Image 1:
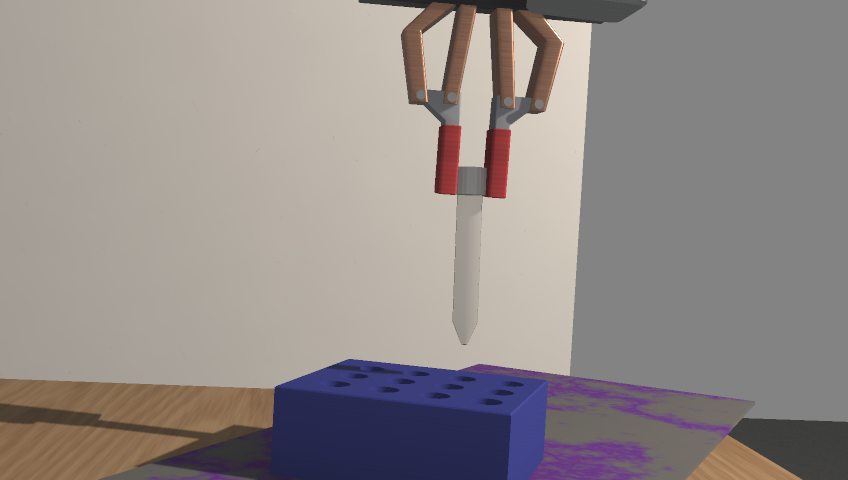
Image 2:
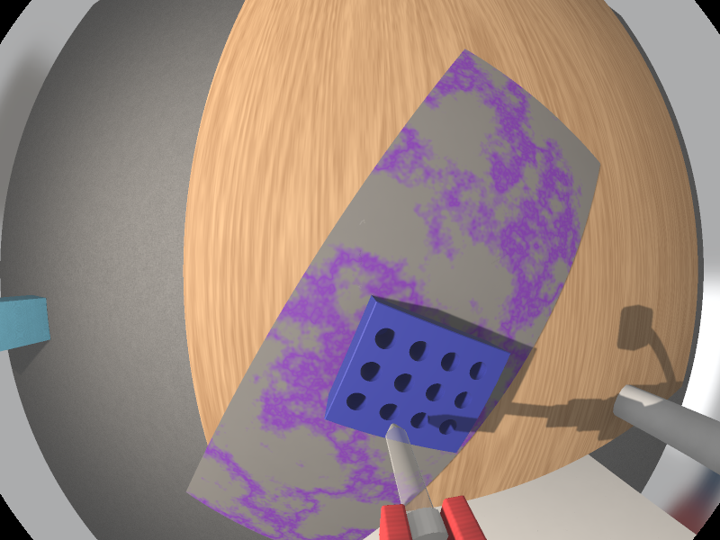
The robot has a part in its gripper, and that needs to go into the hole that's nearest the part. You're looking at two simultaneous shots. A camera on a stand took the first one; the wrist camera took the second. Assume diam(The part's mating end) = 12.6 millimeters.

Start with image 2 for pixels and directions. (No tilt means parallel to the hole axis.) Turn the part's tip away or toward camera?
away
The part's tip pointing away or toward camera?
toward
